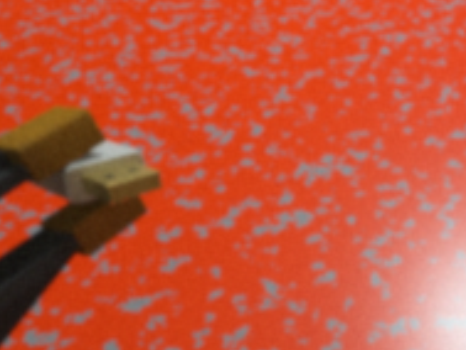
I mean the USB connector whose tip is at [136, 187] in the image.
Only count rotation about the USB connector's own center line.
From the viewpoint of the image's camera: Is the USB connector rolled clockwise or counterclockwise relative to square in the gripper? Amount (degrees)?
Clockwise, 17 degrees
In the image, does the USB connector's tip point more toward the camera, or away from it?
Toward
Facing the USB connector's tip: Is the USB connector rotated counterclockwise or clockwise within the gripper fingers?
Clockwise
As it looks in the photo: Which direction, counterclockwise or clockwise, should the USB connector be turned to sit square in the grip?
Counterclockwise
